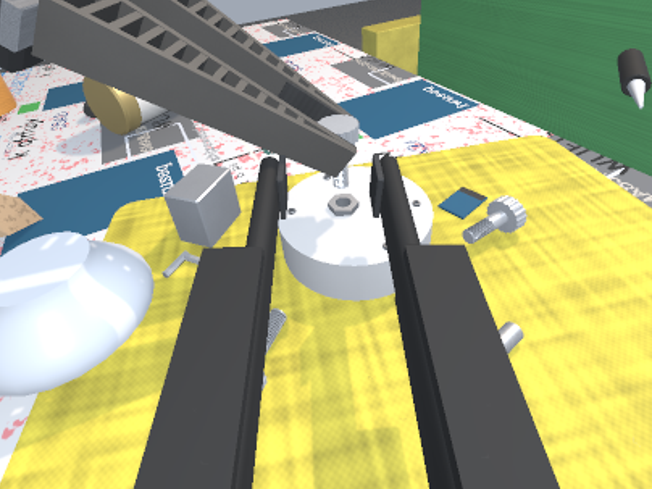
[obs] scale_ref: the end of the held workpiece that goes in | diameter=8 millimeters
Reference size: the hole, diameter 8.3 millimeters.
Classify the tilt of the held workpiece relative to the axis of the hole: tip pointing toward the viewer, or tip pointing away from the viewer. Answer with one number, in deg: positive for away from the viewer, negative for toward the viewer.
1
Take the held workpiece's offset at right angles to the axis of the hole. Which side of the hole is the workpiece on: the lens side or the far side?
the lens side
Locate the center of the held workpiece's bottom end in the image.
[341, 184]
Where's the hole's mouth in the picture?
[343, 202]
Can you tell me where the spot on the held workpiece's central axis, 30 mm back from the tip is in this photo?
[337, 131]
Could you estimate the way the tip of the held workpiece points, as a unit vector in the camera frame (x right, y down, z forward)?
[0.08, 0.82, 0.57]
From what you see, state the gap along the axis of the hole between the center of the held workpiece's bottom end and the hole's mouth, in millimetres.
13.0 mm
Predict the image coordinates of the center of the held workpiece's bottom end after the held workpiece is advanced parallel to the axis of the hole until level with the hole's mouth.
[342, 205]
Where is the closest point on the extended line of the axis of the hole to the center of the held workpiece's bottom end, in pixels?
[341, 181]
